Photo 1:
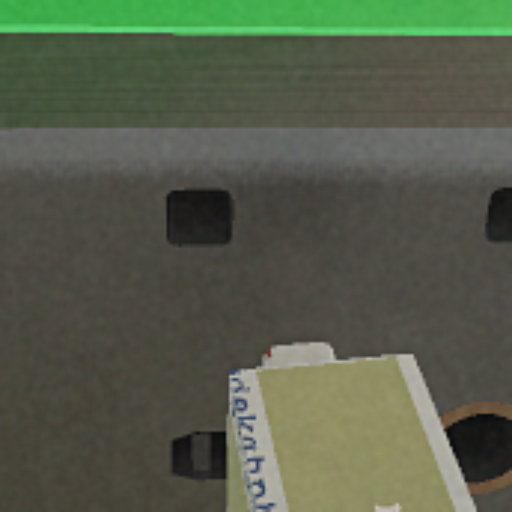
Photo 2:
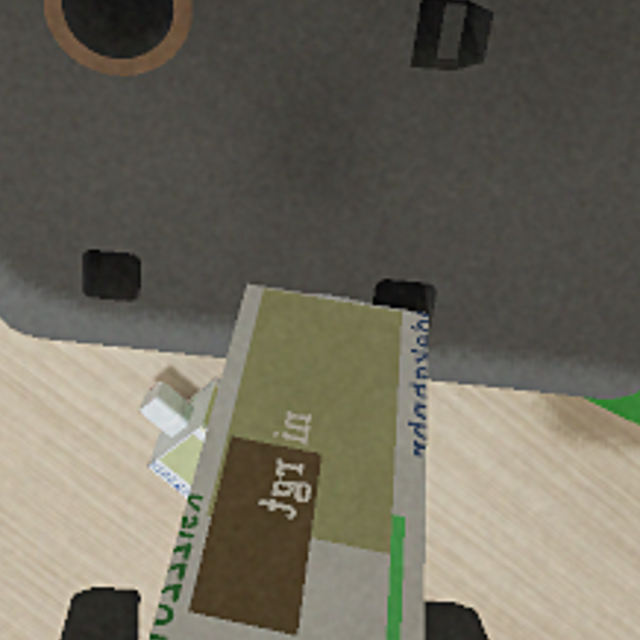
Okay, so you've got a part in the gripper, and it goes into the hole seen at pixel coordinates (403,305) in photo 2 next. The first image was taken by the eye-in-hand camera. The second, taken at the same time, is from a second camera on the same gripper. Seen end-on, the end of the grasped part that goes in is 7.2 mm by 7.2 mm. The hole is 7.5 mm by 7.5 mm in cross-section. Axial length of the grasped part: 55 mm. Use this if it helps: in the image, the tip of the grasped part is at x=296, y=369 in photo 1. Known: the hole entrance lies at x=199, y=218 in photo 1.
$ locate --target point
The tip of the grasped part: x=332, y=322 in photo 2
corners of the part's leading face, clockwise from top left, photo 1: x=263, y=346, x=332, y=339, x=328, y=391, x=261, y=397
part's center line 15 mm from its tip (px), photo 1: x=326, y=477
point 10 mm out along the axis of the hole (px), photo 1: x=199, y=270
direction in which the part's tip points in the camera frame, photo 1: [-0.19, -0.55, 0.81]
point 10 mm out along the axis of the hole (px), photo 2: x=410, y=358
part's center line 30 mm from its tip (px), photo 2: x=303, y=530
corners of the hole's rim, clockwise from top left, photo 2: x=376, y=278, x=438, y=284, x=429, y=332, x=368, y=326
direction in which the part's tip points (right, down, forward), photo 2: [0.22, -0.42, 0.88]
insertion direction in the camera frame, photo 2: [0.11, -0.46, 0.88]
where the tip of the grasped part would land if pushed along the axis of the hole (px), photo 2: x=329, y=240
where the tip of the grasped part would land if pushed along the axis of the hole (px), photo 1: x=286, y=279
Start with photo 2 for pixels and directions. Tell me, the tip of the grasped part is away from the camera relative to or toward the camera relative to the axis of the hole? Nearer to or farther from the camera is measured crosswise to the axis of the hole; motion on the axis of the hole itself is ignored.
toward
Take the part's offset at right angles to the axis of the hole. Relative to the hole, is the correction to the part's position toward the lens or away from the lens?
Away from the lens
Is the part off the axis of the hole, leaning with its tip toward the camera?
no
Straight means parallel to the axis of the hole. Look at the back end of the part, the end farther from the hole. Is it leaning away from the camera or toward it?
Toward it
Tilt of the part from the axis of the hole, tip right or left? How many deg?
right, 6°
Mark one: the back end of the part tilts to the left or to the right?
left
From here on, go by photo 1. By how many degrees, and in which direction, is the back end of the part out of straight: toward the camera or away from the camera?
3°, away from the camera
